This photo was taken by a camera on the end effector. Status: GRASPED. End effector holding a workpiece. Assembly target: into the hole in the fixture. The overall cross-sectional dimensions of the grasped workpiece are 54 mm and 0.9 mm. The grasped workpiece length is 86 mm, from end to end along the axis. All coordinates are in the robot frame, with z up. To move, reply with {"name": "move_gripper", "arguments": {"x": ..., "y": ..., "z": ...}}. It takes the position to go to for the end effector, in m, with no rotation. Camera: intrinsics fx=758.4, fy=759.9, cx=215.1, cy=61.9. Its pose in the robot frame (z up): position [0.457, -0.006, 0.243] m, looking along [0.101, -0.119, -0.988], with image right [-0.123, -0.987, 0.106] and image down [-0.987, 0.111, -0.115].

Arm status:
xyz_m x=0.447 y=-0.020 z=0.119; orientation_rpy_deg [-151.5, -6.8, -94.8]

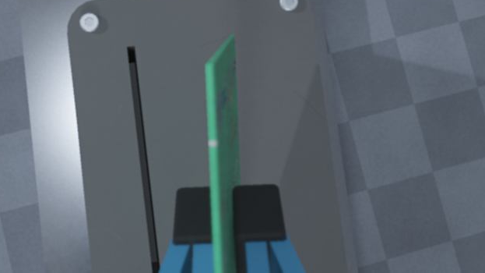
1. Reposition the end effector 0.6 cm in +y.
{"name": "move_gripper", "arguments": {"x": 0.447, "y": -0.014, "z": 0.119}}
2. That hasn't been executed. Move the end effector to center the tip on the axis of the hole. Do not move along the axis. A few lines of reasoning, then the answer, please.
Now at x=0.447 y=-0.020 z=0.119
Move by x=0.000 y=0.021 z=0.000
x: 0.447 + 0.000 = 0.447
y: -0.020 + 0.021 = 0.001
z: 0.119 + 0.000 = 0.119
Answer: {"name": "move_gripper", "arguments": {"x": 0.447, "y": 0.001, "z": 0.119}}
